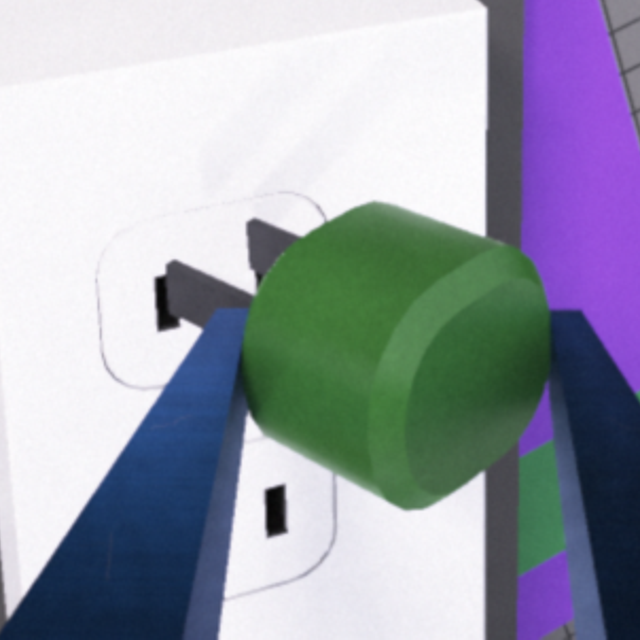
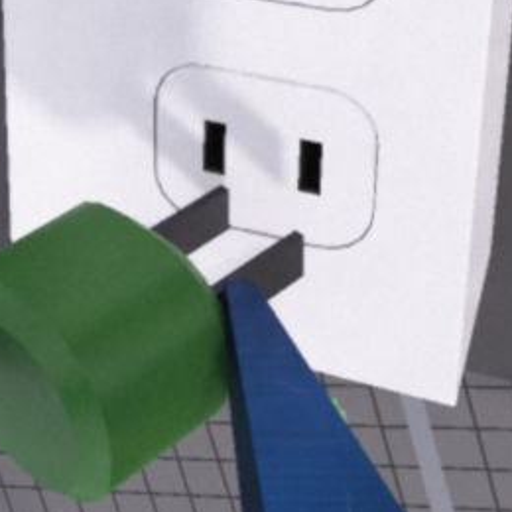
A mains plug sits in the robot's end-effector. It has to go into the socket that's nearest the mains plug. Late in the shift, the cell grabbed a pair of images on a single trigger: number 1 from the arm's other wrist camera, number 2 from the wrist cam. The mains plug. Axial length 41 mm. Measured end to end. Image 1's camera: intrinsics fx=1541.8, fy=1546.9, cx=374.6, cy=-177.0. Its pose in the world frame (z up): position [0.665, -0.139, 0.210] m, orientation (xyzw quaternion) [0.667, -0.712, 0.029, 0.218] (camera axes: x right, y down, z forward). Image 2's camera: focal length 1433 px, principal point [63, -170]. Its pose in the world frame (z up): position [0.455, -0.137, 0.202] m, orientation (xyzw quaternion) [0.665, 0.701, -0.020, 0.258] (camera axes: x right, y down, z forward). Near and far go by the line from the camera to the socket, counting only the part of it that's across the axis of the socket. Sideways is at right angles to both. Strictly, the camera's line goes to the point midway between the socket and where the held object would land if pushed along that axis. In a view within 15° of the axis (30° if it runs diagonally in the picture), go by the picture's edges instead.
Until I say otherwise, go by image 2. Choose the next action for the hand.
Swing the mains plug's tail end 24° right and 14° toward the camera, pivoting on its tip. Move the mains plug 4 mm left and 6 mm toward the camera. Then guide it straight in.
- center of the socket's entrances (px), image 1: [217, 291]
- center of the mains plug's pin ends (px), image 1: [210, 263]
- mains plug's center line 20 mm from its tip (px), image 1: [331, 316]
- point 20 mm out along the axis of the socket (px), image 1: [263, 385]
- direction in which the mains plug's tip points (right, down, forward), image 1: [-0.74, -0.11, 0.67]
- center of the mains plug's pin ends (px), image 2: [263, 228]
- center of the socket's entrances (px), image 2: [261, 157]
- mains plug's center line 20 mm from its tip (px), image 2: [148, 302]
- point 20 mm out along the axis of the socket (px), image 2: [215, 244]
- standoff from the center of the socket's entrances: 5 mm
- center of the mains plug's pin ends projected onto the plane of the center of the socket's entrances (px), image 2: [273, 207]
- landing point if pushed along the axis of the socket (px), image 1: [200, 243]
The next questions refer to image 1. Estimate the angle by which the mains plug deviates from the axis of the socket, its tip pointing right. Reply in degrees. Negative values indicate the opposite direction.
-27
